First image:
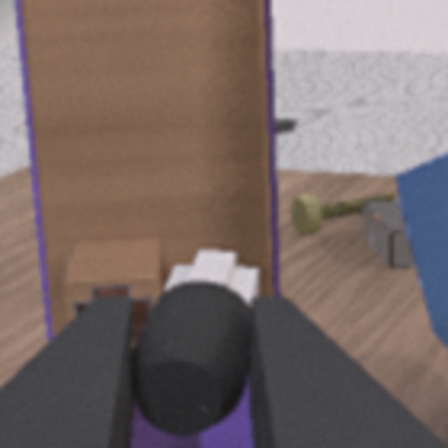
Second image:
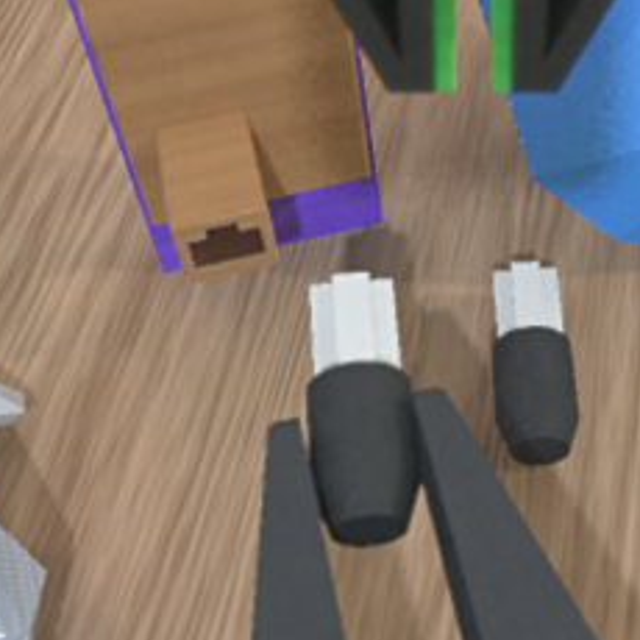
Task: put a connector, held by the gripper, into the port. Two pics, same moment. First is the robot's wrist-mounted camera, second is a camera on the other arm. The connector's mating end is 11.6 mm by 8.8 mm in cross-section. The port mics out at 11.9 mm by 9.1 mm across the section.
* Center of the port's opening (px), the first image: (113, 321)
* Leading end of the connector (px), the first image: (217, 287)
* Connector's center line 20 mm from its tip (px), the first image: (197, 343)
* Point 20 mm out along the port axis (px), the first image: (108, 366)
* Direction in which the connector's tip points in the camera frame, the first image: [0.14, -0.40, 0.91]
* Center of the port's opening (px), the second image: (226, 247)
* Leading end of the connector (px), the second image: (351, 294)
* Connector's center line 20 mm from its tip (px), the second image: (361, 417)
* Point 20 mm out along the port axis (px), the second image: (247, 347)
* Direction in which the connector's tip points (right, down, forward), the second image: [-0.12, -0.79, 0.60]
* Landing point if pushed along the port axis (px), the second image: (318, 172)
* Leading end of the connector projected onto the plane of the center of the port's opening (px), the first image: (212, 241)
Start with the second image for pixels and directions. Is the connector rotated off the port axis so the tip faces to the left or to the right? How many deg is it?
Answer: 9° right
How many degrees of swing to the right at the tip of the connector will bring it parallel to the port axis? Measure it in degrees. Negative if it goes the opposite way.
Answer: -9
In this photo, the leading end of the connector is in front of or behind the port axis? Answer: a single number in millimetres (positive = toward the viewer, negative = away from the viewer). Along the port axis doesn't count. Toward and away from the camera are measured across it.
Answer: 12.7
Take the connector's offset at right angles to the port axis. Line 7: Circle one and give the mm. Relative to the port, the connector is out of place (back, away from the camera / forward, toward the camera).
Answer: Forward, toward the camera, 12.7 mm
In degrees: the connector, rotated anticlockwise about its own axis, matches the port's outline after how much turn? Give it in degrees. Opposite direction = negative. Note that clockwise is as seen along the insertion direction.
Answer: 3
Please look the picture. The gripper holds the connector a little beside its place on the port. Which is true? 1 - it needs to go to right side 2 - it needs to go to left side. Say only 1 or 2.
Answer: 2
